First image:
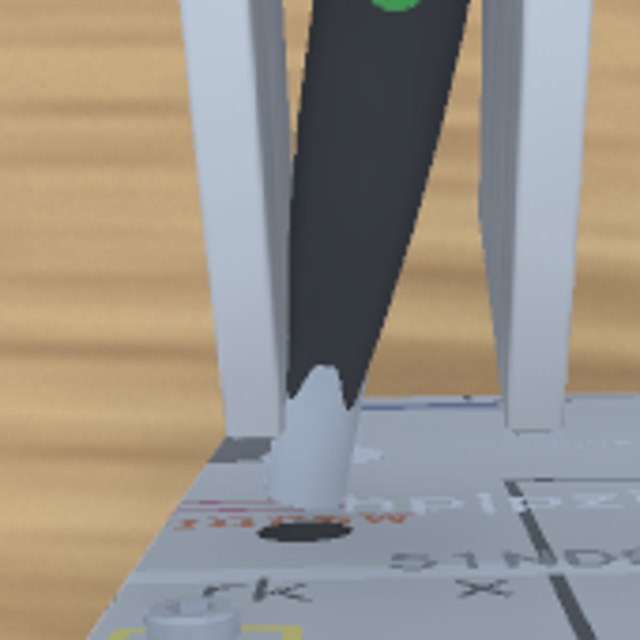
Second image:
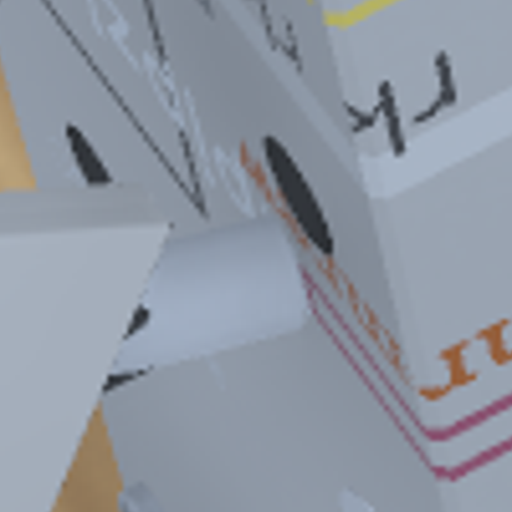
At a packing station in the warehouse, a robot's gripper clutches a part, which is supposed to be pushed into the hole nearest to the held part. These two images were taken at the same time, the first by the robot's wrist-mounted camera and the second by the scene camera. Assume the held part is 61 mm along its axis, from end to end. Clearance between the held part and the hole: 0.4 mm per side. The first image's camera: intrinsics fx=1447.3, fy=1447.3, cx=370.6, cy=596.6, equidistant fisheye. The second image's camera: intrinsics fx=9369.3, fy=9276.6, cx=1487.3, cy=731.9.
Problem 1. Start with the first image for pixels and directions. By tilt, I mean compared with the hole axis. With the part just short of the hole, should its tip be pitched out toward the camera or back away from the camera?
Out toward the camera

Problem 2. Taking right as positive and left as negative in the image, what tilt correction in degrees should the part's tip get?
11°

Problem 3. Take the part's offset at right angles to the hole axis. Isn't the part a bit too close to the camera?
No

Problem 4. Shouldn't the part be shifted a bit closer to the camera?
Yes
